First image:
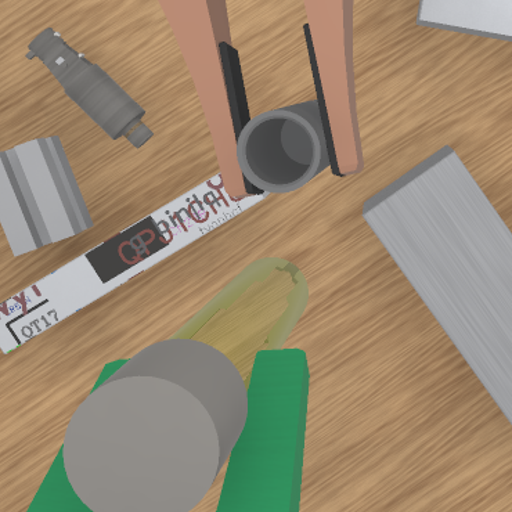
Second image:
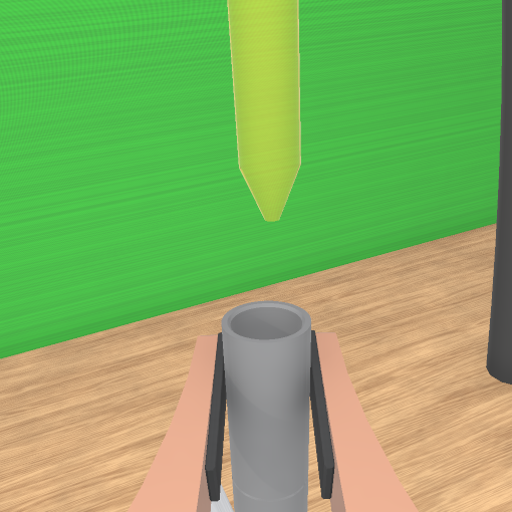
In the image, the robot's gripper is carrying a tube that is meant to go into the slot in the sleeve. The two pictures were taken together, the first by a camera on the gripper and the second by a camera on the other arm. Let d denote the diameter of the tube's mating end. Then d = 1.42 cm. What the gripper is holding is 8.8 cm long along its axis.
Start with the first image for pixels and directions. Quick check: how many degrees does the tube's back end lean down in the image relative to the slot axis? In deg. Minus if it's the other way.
-1
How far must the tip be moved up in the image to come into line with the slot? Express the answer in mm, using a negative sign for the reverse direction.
25.1
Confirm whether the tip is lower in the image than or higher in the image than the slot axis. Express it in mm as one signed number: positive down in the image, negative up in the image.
25.1
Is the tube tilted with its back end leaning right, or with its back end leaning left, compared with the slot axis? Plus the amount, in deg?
1 degree right
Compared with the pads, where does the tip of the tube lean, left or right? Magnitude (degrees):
2 degrees left
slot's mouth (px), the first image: (278, 151)
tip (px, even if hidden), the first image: (283, 279)
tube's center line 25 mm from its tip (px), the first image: (258, 309)
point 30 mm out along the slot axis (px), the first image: (246, 167)
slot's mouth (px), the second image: (266, 320)
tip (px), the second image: (272, 219)
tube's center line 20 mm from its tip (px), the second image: (268, 131)
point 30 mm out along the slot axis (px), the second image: (262, 171)
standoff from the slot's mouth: 13.9 mm
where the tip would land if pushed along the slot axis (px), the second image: (273, 273)
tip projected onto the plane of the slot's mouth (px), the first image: (295, 264)
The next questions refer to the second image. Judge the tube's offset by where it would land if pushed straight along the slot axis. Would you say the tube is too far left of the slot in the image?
No
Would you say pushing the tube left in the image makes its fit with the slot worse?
No
